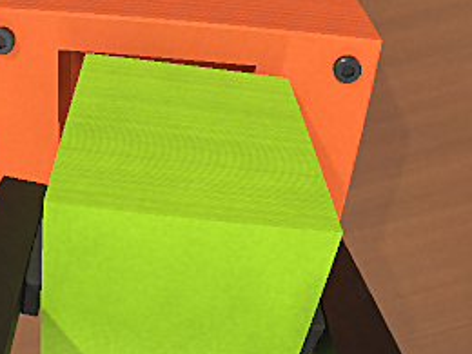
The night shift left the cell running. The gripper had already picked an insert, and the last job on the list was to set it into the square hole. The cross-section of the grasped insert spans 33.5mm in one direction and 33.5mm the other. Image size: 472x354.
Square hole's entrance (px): (150, 142)
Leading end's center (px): (174, 153)
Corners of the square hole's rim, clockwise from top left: (57, 49), (256, 65), (232, 223), (60, 208)
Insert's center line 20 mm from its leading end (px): (174, 222)
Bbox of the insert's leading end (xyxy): [73, 53, 288, 237]
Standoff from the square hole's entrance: 4 mm
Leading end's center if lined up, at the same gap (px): (149, 155)
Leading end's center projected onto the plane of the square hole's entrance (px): (175, 140)
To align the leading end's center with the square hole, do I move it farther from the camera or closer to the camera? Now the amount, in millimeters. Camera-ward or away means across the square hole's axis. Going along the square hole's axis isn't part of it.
1 mm farther
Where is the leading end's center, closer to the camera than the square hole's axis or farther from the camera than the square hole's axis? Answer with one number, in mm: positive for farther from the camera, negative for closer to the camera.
-1
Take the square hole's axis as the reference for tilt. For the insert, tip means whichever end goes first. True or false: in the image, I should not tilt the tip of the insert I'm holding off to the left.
True
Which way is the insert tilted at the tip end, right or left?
Left
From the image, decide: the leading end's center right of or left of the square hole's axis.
Right
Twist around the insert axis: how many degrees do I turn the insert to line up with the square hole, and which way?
4°, counterclockwise
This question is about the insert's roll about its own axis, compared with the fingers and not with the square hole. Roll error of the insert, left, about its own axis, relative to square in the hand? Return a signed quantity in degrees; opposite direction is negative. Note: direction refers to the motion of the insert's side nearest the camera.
5
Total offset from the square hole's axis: 4 mm
